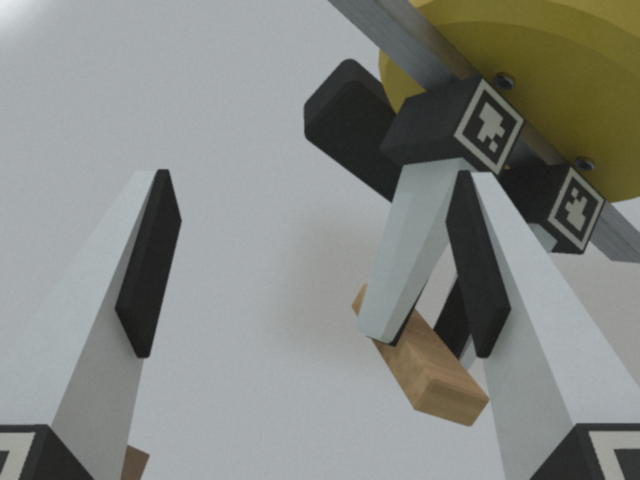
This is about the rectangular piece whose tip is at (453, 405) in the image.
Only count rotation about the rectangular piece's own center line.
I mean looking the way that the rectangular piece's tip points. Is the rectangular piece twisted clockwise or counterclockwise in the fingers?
clockwise
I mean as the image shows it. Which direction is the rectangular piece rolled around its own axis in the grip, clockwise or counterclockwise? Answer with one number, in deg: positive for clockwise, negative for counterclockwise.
-9.5
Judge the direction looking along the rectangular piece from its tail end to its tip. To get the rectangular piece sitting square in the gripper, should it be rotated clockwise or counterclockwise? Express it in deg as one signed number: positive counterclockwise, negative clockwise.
9.5
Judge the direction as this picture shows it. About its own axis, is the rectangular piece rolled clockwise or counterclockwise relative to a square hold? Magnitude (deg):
counterclockwise, 9.5°
